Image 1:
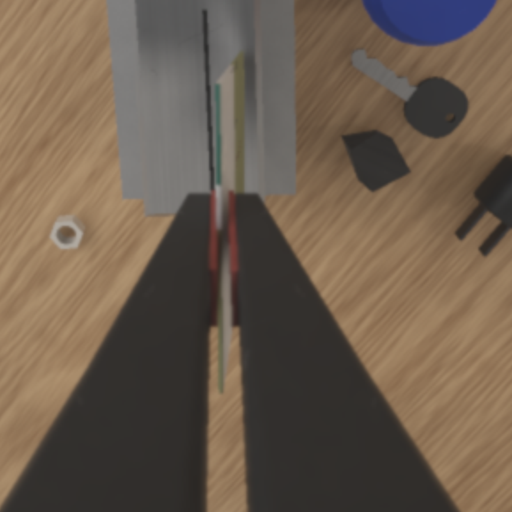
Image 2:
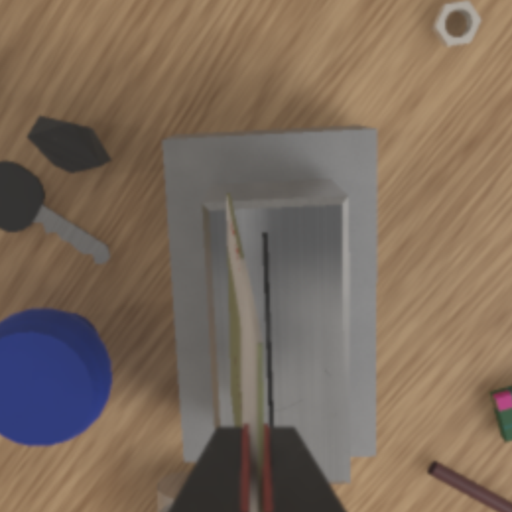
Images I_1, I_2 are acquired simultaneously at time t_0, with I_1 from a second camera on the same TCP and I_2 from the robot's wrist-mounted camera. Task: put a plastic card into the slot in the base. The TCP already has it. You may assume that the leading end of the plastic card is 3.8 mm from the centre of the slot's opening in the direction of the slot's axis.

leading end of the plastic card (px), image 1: (242, 145)
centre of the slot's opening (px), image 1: (208, 104)
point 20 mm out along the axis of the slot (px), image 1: (207, 125)
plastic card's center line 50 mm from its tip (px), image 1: (232, 189)
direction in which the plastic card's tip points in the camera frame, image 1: [0.12, -0.14, 0.98]
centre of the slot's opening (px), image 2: (268, 337)
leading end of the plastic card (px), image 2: (230, 299)
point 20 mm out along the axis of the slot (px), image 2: (270, 361)
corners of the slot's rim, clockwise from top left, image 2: (262, 236), (267, 236), (274, 431), (269, 431)
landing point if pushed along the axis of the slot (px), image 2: (230, 295)
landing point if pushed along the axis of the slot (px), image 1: (242, 141)
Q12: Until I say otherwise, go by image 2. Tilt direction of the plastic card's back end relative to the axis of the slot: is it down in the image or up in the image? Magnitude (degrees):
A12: down, 8°
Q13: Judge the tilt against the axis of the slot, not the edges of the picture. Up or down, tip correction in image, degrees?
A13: Down 8°
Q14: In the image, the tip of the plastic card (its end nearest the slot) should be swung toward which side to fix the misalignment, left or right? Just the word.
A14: right
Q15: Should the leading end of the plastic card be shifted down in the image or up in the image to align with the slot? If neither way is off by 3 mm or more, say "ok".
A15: down
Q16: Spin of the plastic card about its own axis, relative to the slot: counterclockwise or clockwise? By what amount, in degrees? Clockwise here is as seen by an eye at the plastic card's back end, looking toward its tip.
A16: clockwise, 1°
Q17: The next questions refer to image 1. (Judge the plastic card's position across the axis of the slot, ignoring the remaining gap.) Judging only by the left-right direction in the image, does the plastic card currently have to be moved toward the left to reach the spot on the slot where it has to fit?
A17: Yes
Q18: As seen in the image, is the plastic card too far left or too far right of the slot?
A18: Too far right
